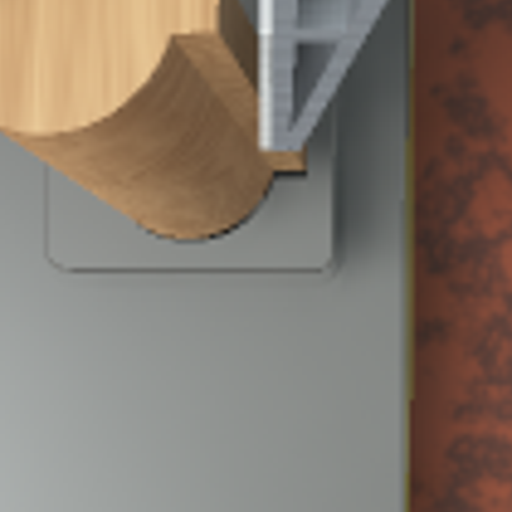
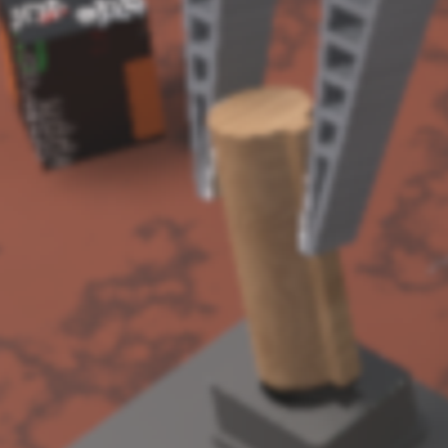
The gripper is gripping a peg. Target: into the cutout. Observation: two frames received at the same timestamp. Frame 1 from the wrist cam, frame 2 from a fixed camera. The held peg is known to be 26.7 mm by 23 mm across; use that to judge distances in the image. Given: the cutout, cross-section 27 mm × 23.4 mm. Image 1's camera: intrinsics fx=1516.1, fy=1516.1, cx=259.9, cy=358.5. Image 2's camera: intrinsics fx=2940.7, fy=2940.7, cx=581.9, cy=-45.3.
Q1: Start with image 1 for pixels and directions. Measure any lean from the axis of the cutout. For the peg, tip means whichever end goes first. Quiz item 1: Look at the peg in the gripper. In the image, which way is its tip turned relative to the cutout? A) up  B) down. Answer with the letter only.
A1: B
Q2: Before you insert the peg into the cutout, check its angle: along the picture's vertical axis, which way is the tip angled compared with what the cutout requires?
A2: Down
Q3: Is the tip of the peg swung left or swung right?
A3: It's swung right.
